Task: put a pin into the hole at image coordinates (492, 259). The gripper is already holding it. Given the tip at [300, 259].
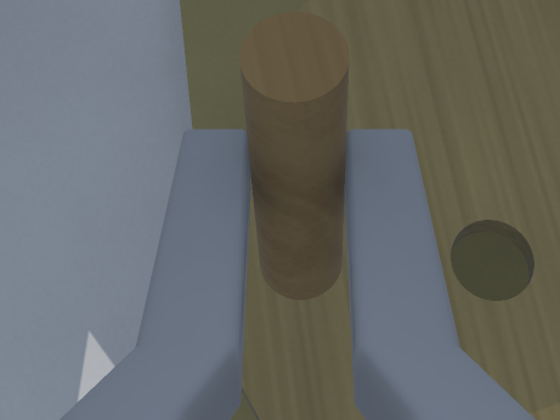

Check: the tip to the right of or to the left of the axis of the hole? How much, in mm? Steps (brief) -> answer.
Tip at [300, 259], hole at [492, 259]
Gap along the axis ≈ 12.3 mm
Pushed straight in, it lands at [302, 289]
Its miss has a component of 182.2 px to the left
Scale that way ≈ 7.08 px/mm
Offset = 182.2 / 7.08 = 25.7 mm
Final answer: 25.7 mm left

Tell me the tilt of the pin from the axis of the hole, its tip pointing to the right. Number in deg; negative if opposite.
1

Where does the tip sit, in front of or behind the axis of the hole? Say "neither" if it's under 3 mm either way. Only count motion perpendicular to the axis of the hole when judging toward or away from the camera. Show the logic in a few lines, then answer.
Tip at [300, 259], hole at [492, 259]
Gap along the axis ≈ 12.3 mm
Pushed straight in, it lands at [302, 289]
Its miss has a component of 70.0 px toward the viewer
Scale that way ≈ 6.85 px/mm
Offset = 70.0 / 6.85 = 10.2 mm
Final answer: in front

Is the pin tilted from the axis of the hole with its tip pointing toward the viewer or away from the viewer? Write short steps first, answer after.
If it were straight, the pin would be seen about 19° from end-on
It's seen about 25° from end-on
Its rear end leans 25 - 19 = 6° away from the viewer, so its tip points toward the viewer
Final answer: toward
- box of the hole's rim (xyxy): [450, 219, 533, 301]
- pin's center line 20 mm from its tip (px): [298, 186]
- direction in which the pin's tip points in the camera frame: [0.02, 0.65, 0.76]
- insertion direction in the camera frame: [0.02, 0.58, 0.82]
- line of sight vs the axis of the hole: 21 degrees
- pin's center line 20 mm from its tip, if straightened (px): [298, 201]
